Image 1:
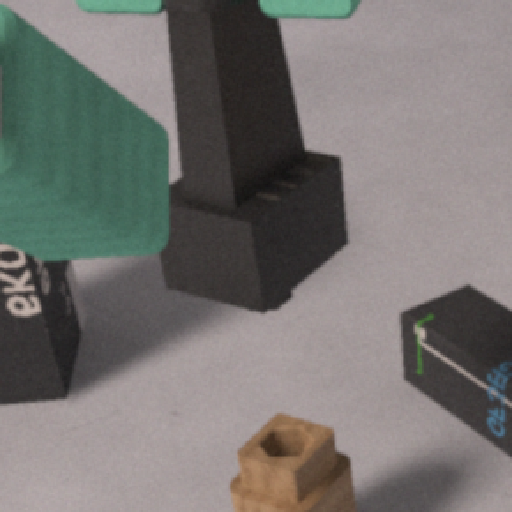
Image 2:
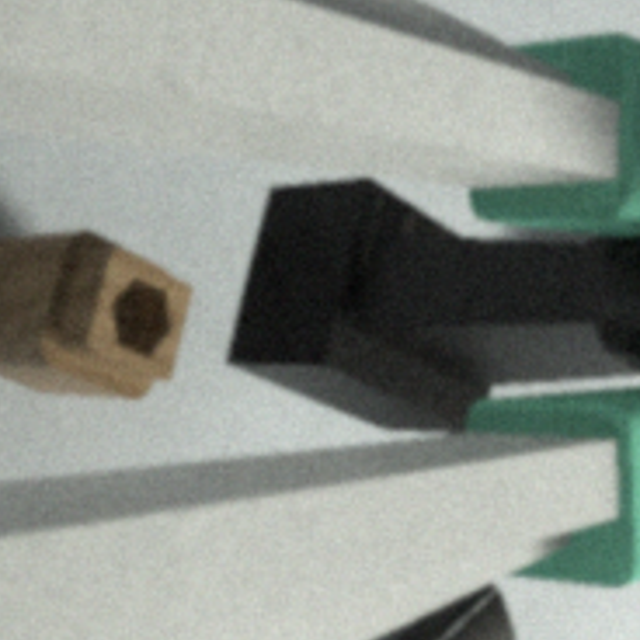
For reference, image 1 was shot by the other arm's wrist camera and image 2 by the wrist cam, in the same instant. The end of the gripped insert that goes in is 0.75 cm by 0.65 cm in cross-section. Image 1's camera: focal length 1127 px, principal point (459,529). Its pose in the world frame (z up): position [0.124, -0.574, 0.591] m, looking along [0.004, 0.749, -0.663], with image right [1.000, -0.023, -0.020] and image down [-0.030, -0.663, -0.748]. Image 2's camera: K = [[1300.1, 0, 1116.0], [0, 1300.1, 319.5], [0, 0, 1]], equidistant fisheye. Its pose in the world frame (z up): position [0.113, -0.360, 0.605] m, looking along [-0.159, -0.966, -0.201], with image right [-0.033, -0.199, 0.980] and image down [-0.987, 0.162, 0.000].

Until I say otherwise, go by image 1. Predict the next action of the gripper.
It's lined up and straight, so slide it straight in.
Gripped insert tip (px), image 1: (265,299)
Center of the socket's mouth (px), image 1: (285,441)
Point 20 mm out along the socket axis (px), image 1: (268,324)
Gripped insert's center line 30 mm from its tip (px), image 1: (231,71)
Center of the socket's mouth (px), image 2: (141,316)
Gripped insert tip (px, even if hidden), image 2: (289,314)
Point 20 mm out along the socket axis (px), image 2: (263,315)
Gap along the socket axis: 23.8 mm
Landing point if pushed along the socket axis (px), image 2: (141,315)
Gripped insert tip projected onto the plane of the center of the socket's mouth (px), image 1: (286,441)

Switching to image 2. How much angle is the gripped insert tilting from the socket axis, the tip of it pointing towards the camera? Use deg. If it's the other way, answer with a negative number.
0

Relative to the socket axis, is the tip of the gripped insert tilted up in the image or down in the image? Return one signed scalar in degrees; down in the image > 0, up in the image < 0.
0

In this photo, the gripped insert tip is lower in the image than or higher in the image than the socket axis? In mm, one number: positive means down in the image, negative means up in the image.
-0.1
